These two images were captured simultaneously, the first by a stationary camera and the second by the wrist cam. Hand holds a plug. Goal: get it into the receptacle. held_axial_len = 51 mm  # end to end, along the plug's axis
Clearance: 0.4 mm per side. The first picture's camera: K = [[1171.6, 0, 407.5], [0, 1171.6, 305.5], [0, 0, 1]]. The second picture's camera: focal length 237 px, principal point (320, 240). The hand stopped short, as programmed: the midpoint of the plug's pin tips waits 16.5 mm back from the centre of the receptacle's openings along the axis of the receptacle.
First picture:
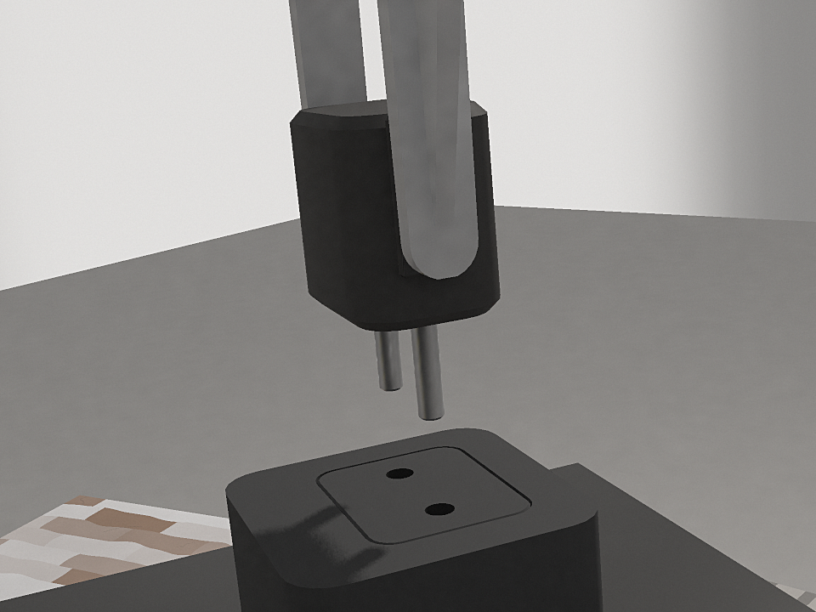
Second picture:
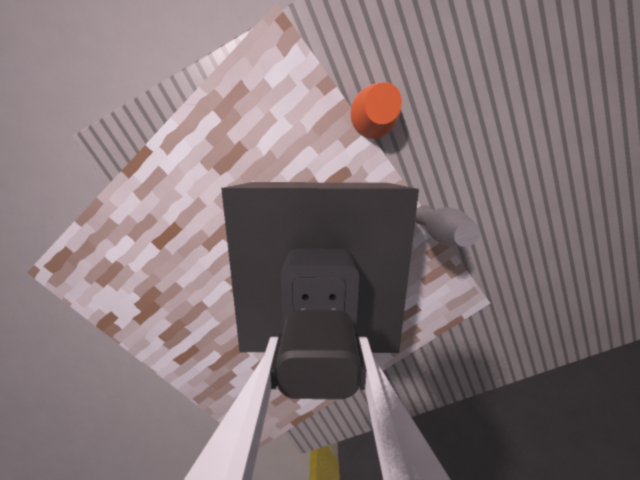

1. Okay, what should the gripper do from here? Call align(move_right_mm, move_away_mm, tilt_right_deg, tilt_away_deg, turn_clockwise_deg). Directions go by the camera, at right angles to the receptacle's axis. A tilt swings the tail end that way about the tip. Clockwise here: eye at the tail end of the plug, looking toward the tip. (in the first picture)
align(0.0, 0.0, 0, 0, 0)
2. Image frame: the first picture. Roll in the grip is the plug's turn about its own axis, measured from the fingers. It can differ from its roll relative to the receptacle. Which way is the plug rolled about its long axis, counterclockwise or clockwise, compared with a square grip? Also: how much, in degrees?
0 degrees
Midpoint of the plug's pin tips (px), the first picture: (410, 402)
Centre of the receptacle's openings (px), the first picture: (419, 490)
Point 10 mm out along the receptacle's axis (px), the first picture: (414, 437)
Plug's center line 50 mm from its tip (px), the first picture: (384, 112)
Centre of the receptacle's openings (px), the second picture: (318, 297)
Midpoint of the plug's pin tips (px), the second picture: (318, 310)
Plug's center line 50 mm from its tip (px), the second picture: (318, 376)
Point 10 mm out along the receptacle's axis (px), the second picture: (318, 305)
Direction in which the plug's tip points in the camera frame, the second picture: [0.00, -0.28, 0.96]
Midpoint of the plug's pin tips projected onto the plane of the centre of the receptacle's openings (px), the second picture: (318, 297)
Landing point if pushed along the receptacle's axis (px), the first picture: (419, 490)
